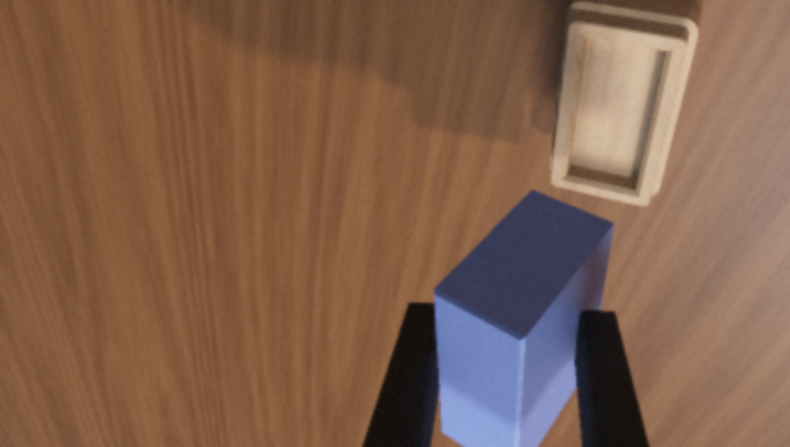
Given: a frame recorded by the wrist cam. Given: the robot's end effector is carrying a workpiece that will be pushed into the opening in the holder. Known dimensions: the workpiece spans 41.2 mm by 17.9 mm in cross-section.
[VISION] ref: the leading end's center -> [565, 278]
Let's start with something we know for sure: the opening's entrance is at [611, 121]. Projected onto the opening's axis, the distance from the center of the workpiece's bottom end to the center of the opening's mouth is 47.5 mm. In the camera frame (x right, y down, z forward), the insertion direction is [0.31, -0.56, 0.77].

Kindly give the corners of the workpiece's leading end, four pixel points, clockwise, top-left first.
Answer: [536, 191], [612, 222], [591, 356], [527, 323]
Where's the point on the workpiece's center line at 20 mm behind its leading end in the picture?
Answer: [515, 341]
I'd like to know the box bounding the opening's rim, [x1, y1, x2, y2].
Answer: [565, 39, 666, 193]
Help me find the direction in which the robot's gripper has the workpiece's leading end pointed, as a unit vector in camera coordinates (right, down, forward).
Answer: [0.56, -0.48, 0.68]
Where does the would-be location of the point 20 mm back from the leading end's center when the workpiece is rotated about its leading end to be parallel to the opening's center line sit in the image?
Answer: [542, 353]
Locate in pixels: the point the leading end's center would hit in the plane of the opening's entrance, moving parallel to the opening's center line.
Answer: [603, 154]
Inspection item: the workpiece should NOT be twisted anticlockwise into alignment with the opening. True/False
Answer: True
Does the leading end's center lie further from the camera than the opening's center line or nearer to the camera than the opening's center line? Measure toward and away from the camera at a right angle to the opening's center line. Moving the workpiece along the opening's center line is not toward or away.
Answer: Further
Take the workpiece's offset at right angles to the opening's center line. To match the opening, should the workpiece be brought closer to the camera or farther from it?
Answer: Closer
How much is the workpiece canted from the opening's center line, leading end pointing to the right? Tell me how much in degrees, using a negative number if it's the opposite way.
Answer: 16
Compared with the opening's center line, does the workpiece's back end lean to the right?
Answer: No
